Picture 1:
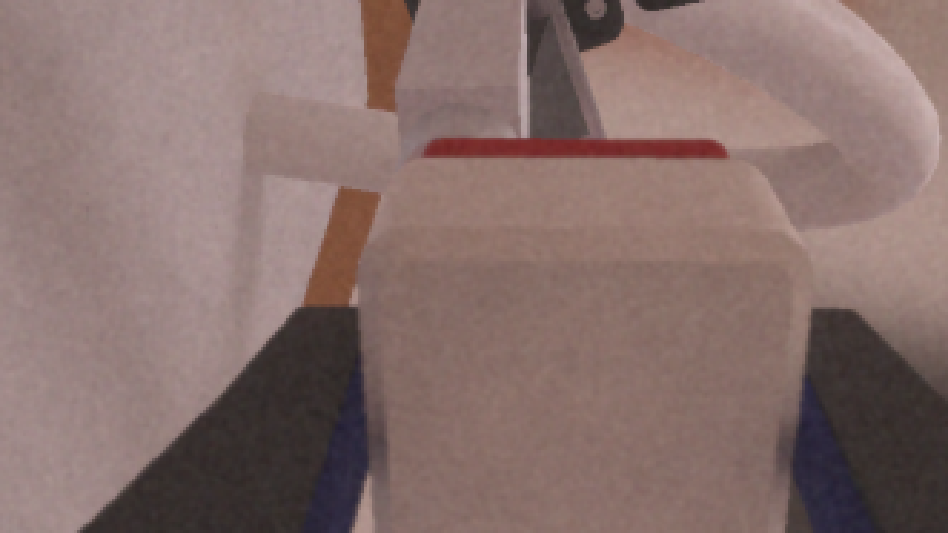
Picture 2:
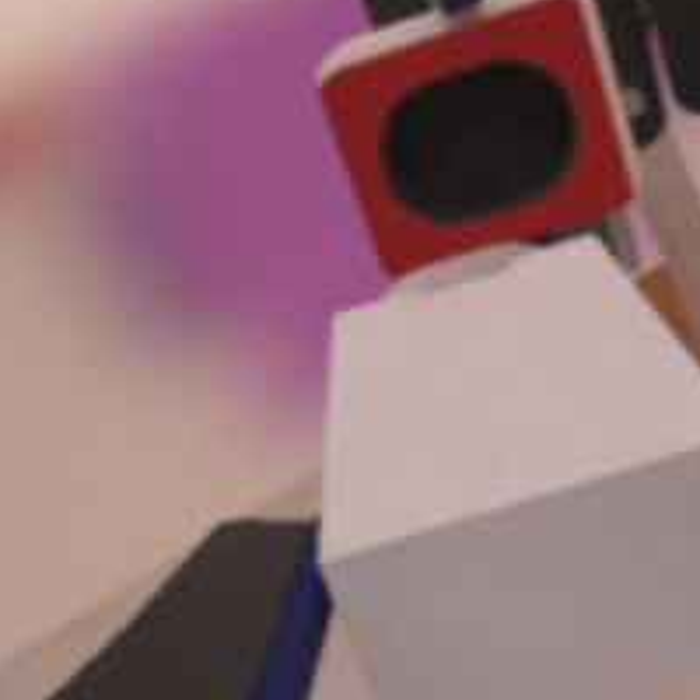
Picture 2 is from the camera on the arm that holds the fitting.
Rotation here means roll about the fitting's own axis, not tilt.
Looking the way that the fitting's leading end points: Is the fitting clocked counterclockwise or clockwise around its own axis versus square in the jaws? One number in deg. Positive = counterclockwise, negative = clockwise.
17
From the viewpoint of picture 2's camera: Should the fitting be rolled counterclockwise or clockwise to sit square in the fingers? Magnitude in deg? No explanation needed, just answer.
clockwise, 17°
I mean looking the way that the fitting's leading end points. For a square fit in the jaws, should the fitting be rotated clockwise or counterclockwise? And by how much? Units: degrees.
clockwise, 17°
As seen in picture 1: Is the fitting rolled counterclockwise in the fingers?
no
